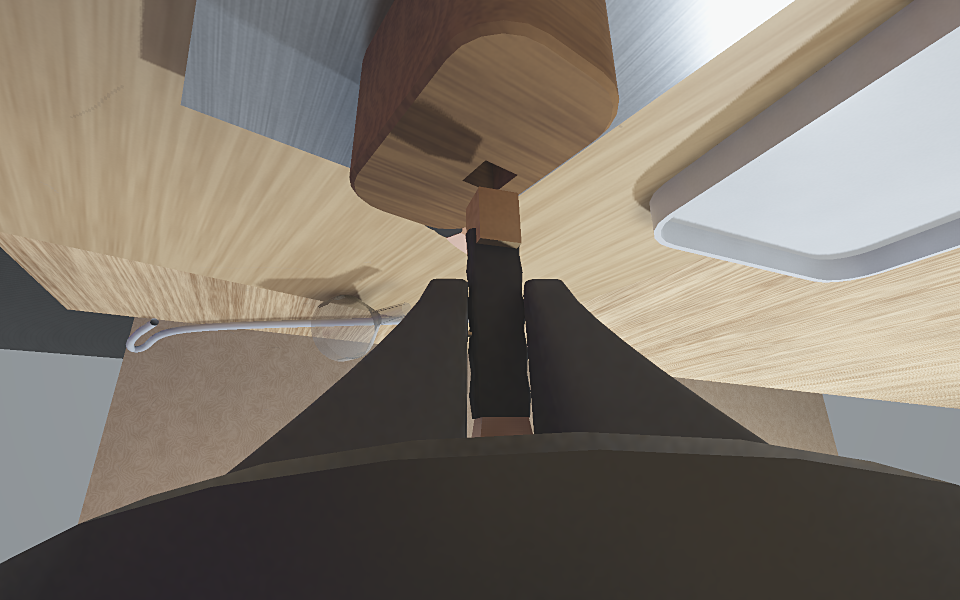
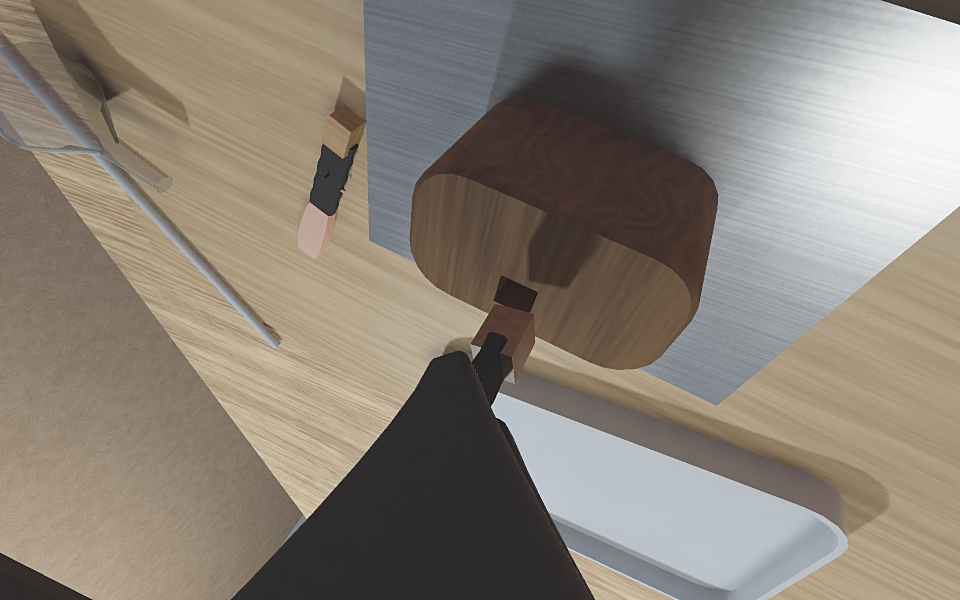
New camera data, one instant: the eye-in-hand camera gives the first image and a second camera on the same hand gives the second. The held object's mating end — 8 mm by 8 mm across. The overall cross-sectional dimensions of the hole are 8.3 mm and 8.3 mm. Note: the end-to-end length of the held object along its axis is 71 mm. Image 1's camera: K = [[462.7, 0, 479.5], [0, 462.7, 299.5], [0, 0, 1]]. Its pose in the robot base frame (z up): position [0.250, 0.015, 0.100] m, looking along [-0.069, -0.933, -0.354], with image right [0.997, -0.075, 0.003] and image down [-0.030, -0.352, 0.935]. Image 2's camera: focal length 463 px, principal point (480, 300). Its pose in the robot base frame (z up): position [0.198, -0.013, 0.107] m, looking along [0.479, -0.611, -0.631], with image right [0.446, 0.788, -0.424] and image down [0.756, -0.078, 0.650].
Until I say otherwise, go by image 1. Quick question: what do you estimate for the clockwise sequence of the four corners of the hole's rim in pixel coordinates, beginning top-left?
(462, 180), (485, 160), (517, 175), (493, 193)
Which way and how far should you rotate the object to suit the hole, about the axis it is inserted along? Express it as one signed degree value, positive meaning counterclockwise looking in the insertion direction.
-17°
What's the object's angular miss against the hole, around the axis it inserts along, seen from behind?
17 degrees counterclockwise
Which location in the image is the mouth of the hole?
(489, 177)
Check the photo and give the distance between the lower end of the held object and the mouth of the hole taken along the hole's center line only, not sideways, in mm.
7.7 mm
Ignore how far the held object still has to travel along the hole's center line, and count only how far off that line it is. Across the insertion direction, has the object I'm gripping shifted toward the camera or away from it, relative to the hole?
It has shifted toward the camera.
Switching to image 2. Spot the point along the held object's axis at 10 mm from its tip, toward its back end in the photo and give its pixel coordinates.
(494, 361)
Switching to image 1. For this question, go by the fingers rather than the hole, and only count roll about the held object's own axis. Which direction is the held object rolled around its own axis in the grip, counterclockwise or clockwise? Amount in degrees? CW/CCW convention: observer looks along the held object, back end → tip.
clockwise, 18°
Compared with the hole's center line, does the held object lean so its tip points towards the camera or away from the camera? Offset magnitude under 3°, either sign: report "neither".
neither
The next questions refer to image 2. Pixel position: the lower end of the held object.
(515, 322)
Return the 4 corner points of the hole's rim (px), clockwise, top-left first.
(501, 274), (538, 292), (528, 317), (493, 300)
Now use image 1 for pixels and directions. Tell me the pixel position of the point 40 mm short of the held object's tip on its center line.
(500, 410)
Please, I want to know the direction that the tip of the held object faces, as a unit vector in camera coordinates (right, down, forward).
[-0.03, -0.94, 0.33]
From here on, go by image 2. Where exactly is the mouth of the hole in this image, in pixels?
(514, 296)
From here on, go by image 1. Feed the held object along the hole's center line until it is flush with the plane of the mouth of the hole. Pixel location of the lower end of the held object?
(490, 167)
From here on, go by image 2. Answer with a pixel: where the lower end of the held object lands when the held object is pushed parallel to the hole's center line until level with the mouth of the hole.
(530, 296)
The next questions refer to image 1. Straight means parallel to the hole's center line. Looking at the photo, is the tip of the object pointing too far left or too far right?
It's pointing too far left.
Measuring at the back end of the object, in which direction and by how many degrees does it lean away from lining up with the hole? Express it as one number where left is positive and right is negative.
-2°
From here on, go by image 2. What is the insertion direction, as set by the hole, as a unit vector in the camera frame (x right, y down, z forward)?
[0.42, -0.65, 0.63]
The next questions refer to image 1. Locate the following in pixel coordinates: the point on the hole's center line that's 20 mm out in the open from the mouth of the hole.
(490, 265)
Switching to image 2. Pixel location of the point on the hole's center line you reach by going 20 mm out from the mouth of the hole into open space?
(473, 368)
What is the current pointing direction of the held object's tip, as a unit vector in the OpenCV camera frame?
[0.43, -0.67, 0.60]
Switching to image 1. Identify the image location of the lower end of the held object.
(491, 200)
